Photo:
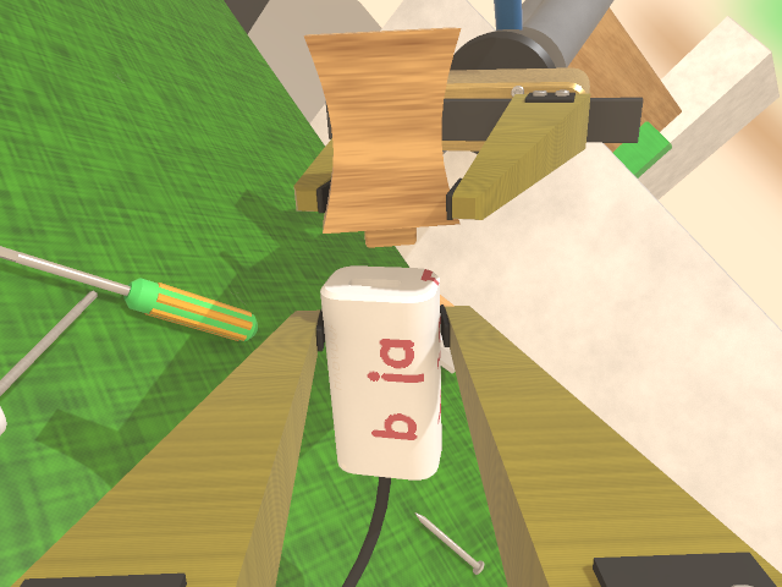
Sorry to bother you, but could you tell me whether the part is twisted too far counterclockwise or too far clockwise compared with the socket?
Counterclockwise
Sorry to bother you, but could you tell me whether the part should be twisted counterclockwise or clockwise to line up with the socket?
Clockwise
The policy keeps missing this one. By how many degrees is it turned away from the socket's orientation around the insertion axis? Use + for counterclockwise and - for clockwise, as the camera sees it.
16.3°
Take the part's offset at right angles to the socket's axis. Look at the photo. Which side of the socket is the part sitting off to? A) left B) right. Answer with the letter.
B
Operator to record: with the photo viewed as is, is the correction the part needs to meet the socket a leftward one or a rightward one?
Leftward
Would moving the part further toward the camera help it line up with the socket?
Yes
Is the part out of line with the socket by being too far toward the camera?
No
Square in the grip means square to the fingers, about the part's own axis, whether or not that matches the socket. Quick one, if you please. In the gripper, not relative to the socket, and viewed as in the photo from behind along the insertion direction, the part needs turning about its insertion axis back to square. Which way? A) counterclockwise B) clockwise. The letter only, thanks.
B
